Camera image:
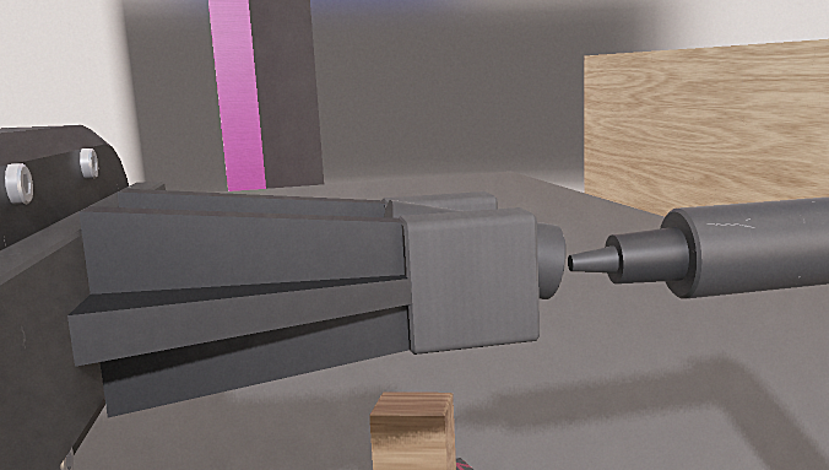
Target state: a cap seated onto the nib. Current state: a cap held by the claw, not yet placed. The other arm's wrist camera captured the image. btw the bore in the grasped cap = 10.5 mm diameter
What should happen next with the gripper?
Swing the cap's back end 12° down in the image and 3° farther from the camera, pivoting on its leading end. Then push it straight on.
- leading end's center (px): (552, 262)
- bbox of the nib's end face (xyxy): [567, 254, 573, 271]
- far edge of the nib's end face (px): (567, 263)
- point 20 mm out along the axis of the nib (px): (454, 273)
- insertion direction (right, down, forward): [0.97, -0.08, 0.23]
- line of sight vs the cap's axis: 70°
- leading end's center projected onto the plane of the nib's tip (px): (570, 260)
